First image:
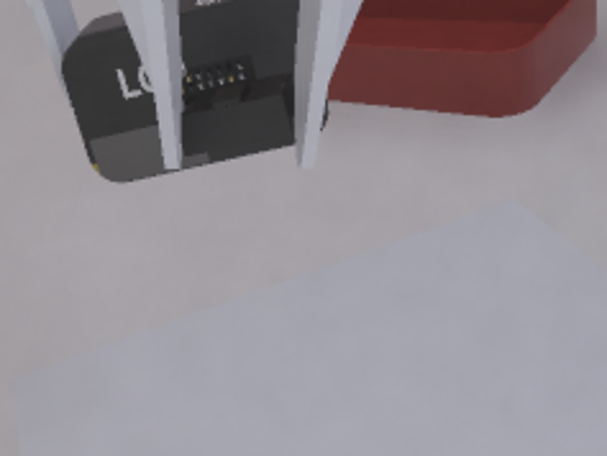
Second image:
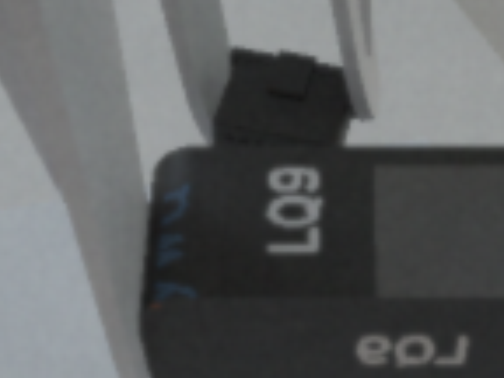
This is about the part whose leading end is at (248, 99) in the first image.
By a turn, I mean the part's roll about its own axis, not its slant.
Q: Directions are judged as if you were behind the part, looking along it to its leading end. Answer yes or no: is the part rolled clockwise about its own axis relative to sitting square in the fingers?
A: no
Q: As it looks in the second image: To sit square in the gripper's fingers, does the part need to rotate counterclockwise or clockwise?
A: counterclockwise
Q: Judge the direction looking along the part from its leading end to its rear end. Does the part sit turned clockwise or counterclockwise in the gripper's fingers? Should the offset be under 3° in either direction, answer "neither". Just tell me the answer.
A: clockwise
